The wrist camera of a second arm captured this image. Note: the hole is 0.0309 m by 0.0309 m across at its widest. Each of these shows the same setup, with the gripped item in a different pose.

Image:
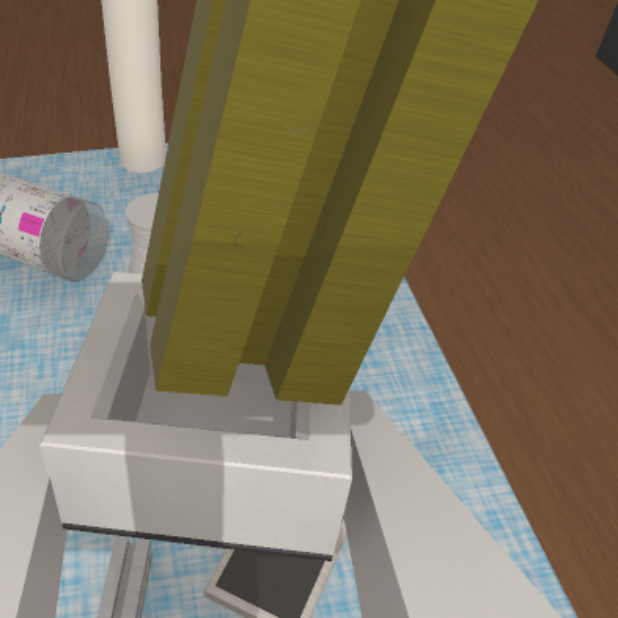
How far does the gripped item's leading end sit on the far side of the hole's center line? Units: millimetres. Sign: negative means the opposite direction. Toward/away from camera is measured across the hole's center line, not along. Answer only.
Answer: -1
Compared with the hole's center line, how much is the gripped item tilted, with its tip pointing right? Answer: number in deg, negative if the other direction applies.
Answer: -13
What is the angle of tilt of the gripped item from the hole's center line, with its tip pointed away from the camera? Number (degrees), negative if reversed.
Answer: -4

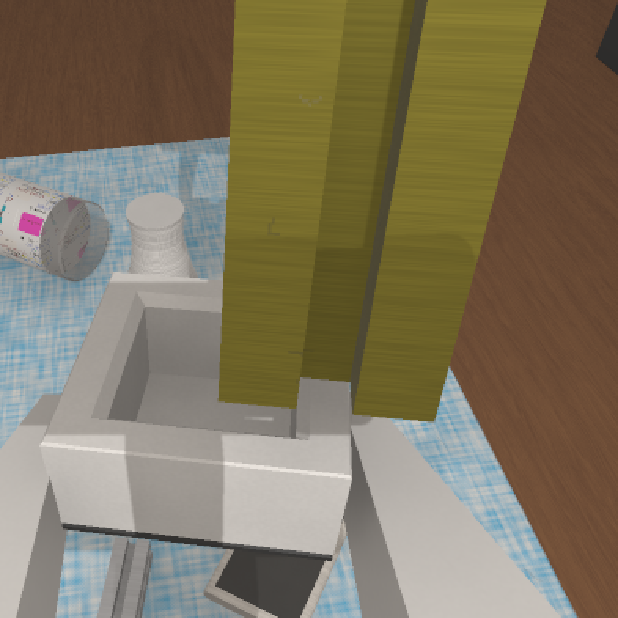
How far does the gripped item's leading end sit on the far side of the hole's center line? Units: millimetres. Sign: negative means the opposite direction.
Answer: -7
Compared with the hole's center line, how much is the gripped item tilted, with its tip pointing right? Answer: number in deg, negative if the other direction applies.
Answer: 0
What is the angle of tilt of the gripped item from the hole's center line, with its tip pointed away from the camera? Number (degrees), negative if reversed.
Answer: -10

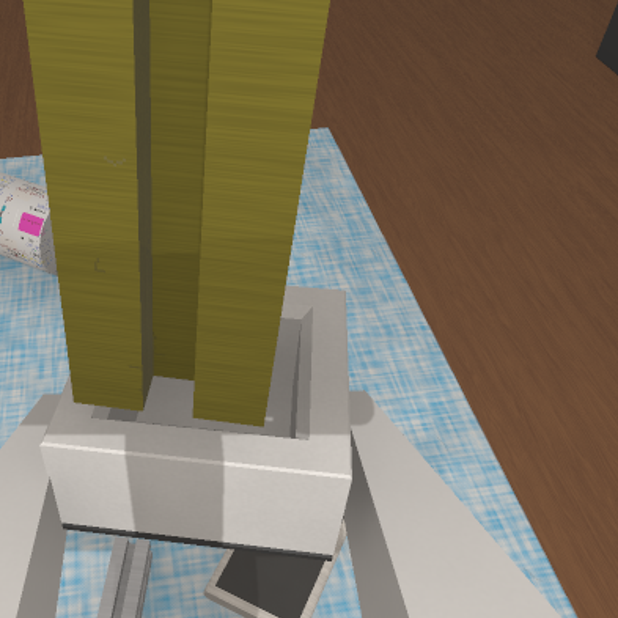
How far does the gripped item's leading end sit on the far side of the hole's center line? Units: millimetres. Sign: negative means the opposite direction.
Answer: -2
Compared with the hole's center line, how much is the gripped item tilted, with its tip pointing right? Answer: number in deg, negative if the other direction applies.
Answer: -3
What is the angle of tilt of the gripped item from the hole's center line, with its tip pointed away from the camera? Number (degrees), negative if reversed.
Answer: 0

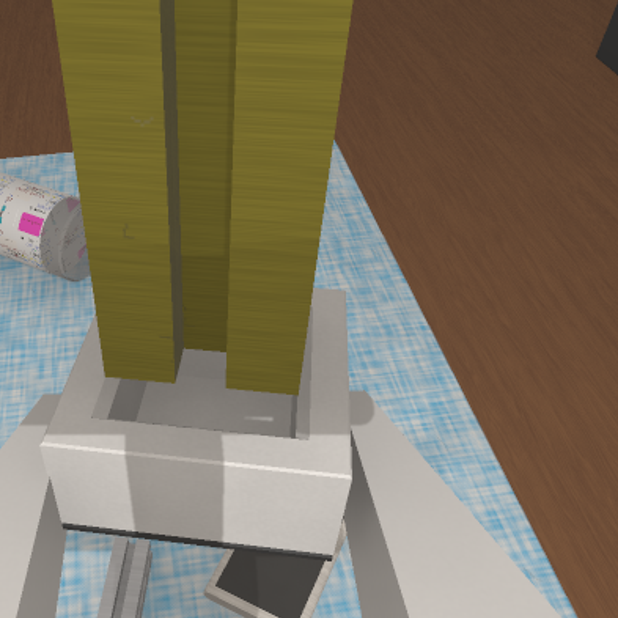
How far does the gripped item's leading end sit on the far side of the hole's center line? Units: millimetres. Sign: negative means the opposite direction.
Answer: 0
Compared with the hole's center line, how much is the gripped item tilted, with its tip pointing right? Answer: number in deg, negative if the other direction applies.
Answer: 0
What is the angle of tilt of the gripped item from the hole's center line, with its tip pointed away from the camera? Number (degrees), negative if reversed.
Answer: 0

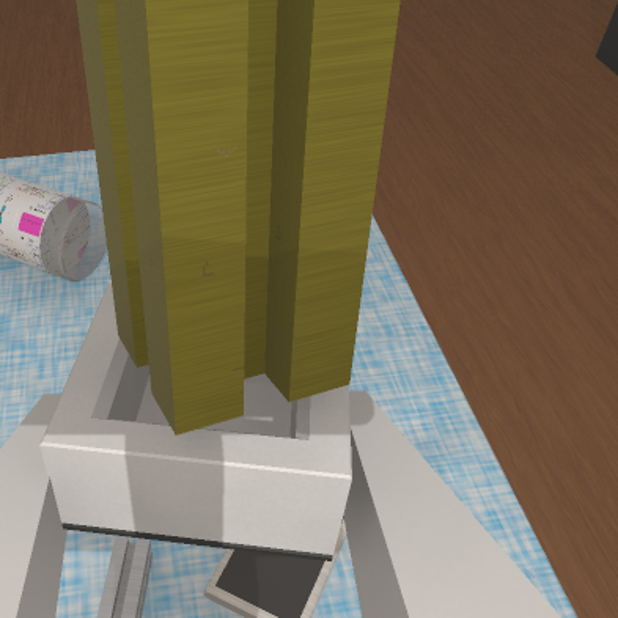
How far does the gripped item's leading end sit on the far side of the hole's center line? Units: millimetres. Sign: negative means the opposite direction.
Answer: -3
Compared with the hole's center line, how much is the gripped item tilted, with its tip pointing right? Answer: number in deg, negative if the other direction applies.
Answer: 2
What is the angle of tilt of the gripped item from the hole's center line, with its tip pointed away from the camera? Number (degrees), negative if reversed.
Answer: -6

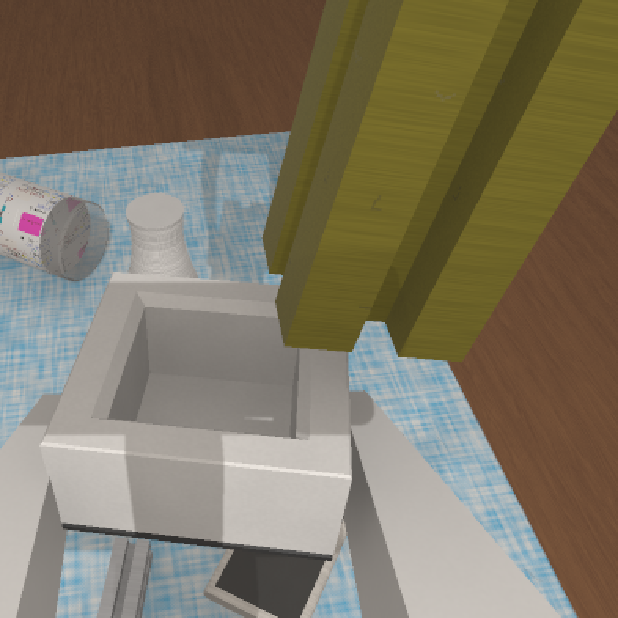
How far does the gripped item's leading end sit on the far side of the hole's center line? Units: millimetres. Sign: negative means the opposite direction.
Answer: 10
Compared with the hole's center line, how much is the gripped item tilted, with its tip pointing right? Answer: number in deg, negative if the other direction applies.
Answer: -10
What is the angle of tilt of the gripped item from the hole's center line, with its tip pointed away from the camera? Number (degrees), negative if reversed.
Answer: 0

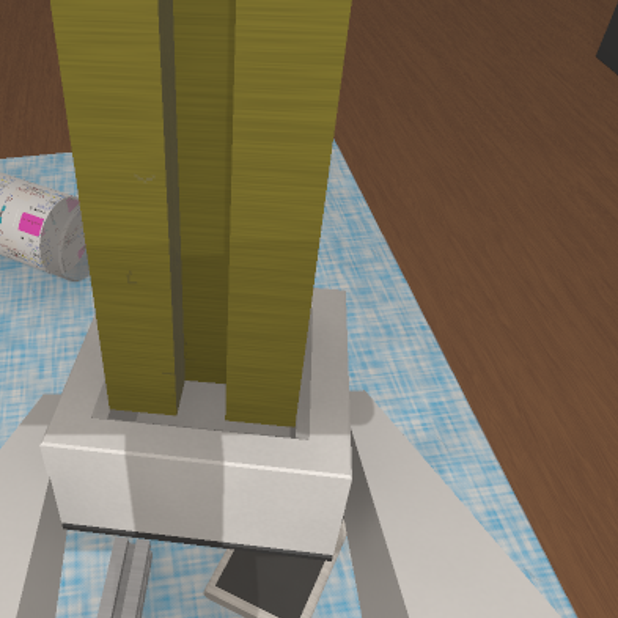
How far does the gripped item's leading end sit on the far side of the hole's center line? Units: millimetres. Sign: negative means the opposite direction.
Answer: 0
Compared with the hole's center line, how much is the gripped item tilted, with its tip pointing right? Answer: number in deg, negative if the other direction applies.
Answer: 0
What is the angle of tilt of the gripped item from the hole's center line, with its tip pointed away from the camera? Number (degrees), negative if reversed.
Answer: 0

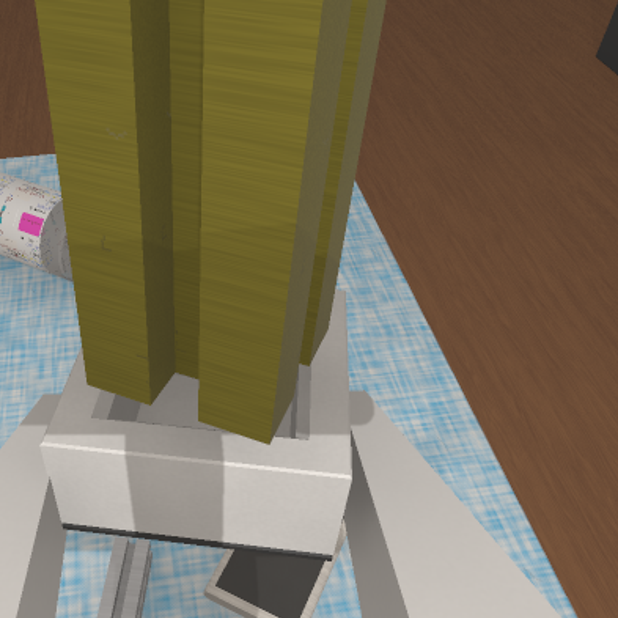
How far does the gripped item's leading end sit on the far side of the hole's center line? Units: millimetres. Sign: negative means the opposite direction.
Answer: -6
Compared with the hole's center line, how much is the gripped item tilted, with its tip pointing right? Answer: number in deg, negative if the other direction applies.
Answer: -1
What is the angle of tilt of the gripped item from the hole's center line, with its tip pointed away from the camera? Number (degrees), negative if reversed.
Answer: -2
